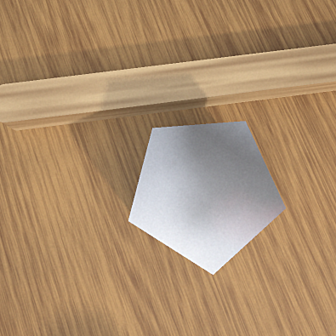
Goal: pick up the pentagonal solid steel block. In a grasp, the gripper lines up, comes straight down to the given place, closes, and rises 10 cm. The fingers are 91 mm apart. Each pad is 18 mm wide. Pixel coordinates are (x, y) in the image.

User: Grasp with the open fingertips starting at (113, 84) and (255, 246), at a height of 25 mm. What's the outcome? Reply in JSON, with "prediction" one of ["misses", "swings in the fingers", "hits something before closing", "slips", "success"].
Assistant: {"prediction": "success"}
